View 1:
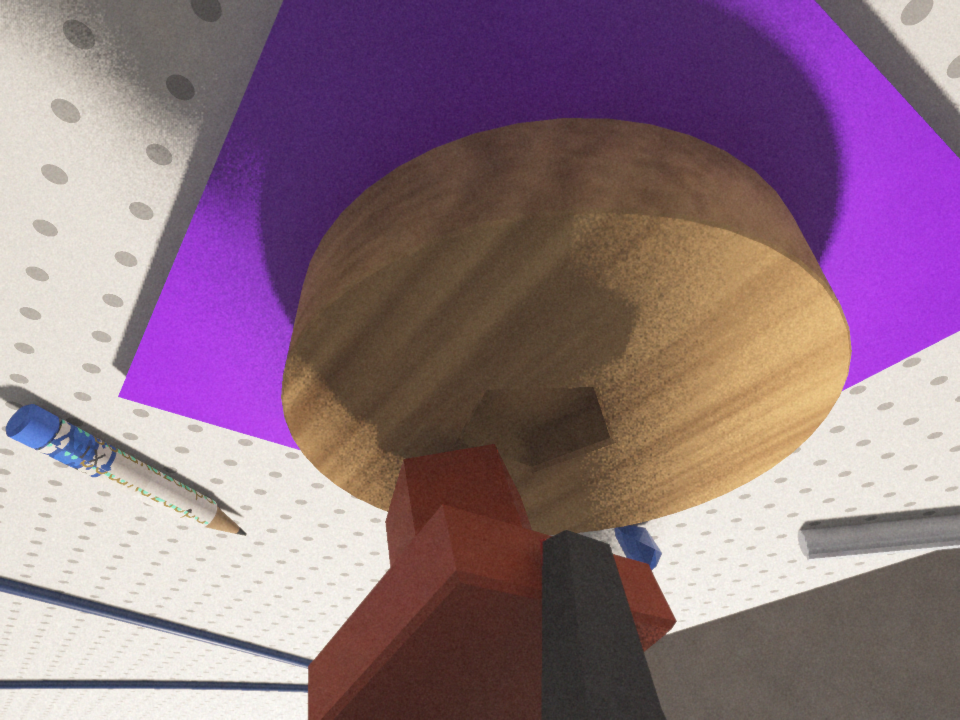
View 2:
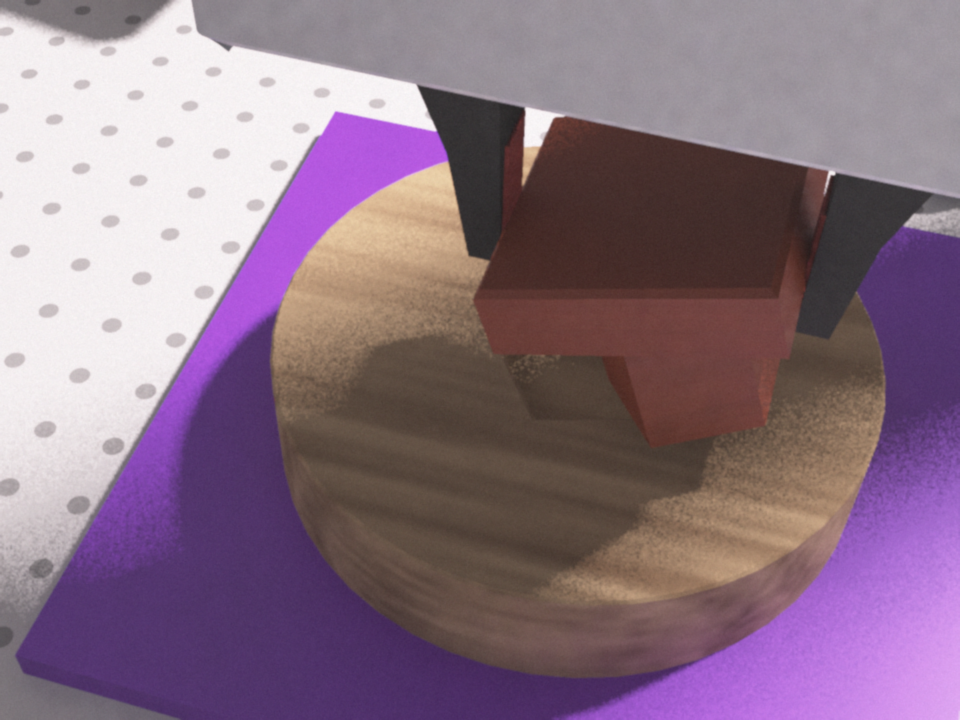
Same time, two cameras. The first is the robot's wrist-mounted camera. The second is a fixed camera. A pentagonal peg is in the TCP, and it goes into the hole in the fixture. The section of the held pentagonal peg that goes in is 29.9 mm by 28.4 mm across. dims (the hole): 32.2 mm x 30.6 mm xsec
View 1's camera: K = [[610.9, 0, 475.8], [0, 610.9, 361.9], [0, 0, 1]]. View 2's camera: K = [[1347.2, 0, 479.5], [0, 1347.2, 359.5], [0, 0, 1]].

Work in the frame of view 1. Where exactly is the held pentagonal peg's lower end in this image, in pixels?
(451, 489)
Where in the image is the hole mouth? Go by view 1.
(536, 430)
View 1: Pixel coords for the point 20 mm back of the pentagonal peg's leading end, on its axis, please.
(470, 569)
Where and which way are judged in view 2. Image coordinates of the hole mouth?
(588, 355)
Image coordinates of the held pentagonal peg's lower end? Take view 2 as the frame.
(699, 387)
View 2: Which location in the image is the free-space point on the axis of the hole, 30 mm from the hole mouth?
(602, 231)
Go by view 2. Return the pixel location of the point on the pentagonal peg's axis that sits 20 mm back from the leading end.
(677, 299)
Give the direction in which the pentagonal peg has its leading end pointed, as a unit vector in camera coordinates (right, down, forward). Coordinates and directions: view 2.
[0.28, 0.71, 0.65]
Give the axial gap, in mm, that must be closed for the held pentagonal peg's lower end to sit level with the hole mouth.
6.6 mm
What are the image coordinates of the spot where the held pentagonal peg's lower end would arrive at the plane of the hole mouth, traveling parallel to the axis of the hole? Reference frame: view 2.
(694, 412)
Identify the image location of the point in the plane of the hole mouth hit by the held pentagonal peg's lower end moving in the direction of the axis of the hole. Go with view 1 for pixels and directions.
(452, 462)
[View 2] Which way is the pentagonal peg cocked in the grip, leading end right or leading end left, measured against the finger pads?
right
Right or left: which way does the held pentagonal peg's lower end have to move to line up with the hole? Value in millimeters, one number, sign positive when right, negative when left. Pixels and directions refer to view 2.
-19.7
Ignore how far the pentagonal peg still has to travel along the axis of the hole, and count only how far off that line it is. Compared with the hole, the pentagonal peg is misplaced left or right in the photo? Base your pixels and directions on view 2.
Right
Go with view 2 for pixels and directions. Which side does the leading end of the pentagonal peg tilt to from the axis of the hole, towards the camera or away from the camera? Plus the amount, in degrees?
2.0 degrees towards
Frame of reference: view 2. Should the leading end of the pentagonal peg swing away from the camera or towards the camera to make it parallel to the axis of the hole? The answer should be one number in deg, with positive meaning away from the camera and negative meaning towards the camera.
+2.0
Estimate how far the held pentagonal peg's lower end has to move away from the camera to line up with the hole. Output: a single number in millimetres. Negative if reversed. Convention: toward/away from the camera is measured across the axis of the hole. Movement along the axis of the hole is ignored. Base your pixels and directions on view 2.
+8.9
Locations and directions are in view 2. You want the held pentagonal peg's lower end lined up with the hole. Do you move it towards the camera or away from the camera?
away
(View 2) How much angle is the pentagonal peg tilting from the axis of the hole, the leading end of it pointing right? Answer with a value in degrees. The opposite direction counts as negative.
+18.1
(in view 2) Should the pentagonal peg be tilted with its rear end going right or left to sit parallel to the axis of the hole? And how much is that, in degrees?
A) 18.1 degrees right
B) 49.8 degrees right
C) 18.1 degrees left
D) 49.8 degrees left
A
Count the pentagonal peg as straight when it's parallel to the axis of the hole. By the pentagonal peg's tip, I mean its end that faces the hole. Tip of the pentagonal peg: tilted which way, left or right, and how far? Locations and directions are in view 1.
11.3° to the left
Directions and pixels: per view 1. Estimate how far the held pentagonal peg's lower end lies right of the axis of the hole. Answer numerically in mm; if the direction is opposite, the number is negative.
-18.1
